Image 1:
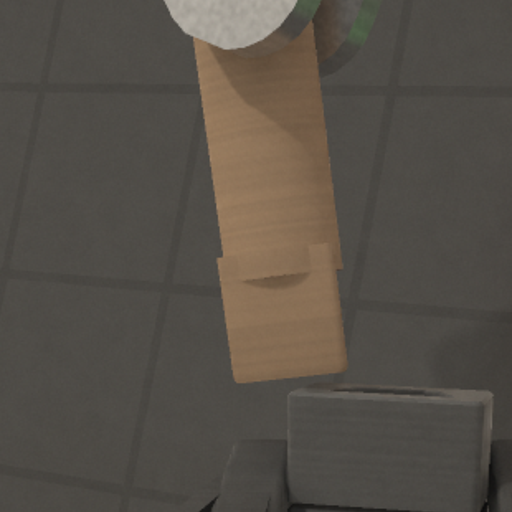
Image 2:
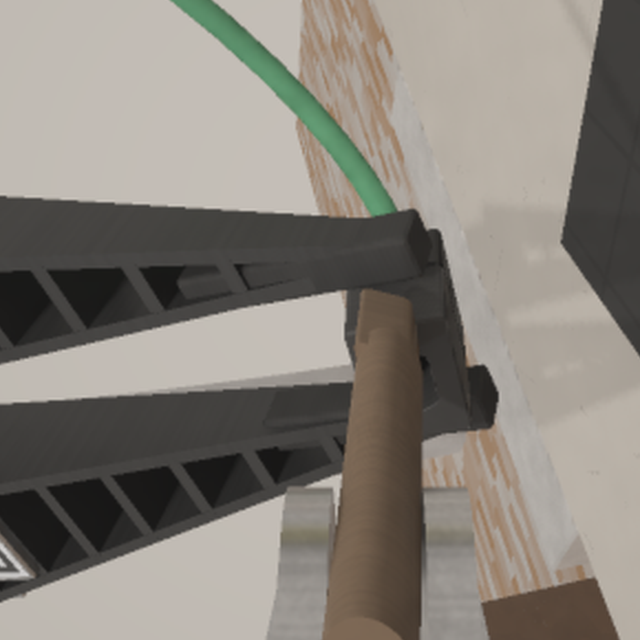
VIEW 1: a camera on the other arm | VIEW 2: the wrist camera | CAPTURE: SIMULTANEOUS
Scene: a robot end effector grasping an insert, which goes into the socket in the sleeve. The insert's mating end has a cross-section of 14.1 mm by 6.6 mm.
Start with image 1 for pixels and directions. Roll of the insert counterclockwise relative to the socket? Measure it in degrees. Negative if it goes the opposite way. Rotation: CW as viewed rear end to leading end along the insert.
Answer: -4

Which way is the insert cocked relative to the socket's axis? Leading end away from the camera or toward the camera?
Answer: toward

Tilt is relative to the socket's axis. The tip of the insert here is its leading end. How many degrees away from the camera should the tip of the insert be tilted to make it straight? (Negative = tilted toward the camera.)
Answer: 2°

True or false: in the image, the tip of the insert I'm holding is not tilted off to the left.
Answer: True

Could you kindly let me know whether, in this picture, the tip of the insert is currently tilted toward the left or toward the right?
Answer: The tip is tilted toward the right.

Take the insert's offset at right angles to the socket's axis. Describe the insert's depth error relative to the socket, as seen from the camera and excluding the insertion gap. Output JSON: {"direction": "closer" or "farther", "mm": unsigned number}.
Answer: {"direction": "farther", "mm": 2.2}
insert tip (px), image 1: [297, 375]
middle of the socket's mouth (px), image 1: [394, 391]
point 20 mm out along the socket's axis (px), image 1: [401, 217]
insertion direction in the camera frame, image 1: [-0.04, 0.98, 0.18]
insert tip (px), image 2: [392, 328]
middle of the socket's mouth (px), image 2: [410, 383]
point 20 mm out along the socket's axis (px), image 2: [412, 488]
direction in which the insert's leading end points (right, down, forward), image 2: [0.05, -0.42, 0.91]
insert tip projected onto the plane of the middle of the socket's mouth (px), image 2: [392, 322]
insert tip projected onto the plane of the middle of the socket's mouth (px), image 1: [297, 386]
